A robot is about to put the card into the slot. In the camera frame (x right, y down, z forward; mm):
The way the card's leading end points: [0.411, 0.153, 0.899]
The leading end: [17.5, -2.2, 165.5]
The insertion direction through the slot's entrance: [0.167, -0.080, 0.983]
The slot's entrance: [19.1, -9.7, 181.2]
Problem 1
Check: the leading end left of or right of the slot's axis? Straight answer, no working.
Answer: Right
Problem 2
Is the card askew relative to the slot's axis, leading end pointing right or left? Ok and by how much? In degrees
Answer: 15° right
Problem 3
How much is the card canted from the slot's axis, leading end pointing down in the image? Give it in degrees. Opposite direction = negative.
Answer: 13
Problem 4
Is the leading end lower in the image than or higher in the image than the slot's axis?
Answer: Lower
